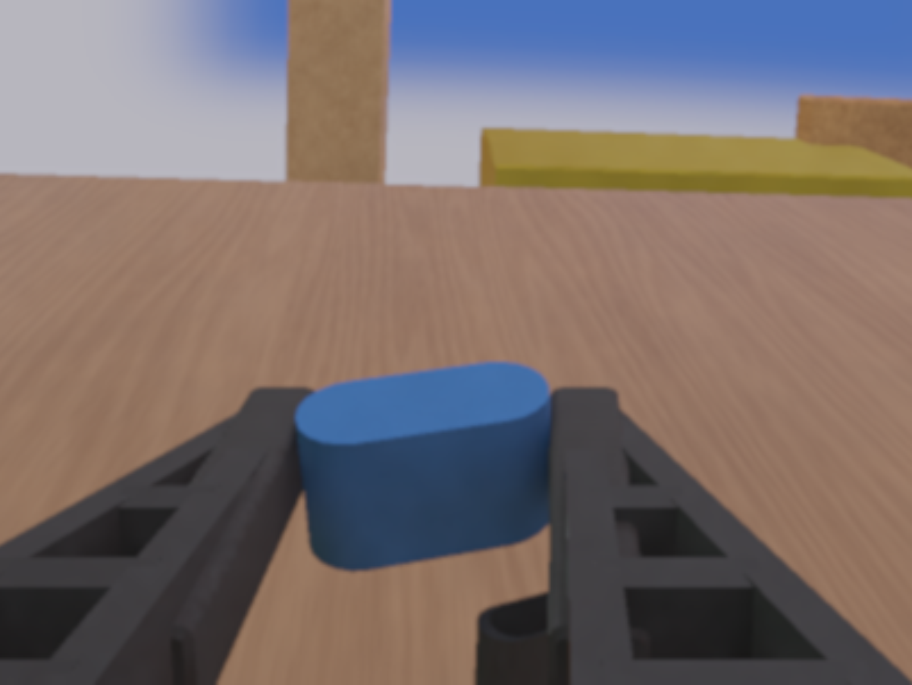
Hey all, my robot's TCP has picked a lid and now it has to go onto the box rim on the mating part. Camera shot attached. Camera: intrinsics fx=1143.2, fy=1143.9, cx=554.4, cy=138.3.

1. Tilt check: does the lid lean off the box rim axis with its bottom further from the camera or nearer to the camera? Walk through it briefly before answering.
Bottom at x=432, y=524
10 mm back along its center line: x=426, y=422
If it were straight, that would be at x=436, y=413
The difference has a component of 7.6 px nearer to the camera
At about 4.79 px/mm, that's 7.6 / 4.79 = 1.6 mm
Its upper end leans asin(1.6 / 10) = 9° that way, so its bottom points further from the camera
Final answer: further
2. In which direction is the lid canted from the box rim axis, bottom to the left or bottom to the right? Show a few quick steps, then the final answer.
Bottom at x=432, y=524
10 mm back along its center line: x=426, y=422
If it were straight, that would be at x=436, y=413
The difference has a component of 9.0 px to the left
At about 11.98 px/mm, that's 9.0 / 11.98 = 0.8 mm
Its upper end leans asin(0.8 / 10) = 5° that way, so its bottom points to the right
Final answer: right
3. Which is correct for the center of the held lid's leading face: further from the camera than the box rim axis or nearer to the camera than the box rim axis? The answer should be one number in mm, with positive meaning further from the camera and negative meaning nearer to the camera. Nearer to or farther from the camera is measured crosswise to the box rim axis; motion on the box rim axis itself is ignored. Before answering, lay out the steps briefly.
Bottom at x=432, y=524, box rim at x=569, y=605
Gap along the axis ≈ 4.0 mm
Pushed straight on, it lands at x=430, y=568
Its miss has a component of 32.0 px further from the camera
Scale that way ≈ 6.39 px/mm
Offset = 32.0 / 6.39 = 5.0 mm
Final answer: 5.0
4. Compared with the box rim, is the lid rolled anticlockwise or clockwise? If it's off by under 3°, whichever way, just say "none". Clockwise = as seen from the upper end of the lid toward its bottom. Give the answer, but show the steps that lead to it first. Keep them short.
Across its bottom, its midline runs from x=309, y=544 to x=550, y=504
Matched to the box rim, that would run from x=315, y=566 to x=538, y=486
So it's rolled about 16° clockwise
Final answer: clockwise
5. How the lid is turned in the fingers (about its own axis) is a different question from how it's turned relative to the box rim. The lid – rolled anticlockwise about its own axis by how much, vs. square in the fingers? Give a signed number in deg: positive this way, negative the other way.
14
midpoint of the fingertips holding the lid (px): x=434, y=422
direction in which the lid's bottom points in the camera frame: [0.02, 0.95, 0.31]
